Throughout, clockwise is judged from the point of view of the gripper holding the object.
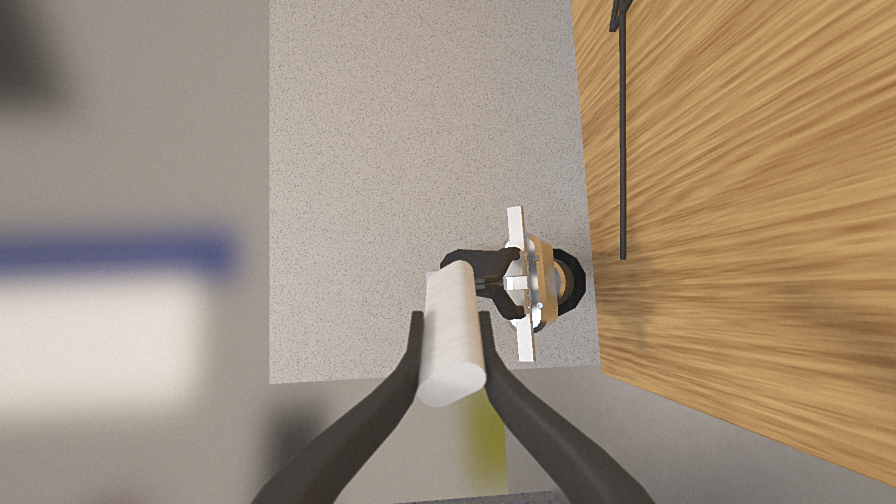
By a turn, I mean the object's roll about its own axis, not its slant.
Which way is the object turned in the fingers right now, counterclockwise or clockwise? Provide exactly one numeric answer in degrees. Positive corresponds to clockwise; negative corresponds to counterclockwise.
-32

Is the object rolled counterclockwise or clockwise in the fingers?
counterclockwise
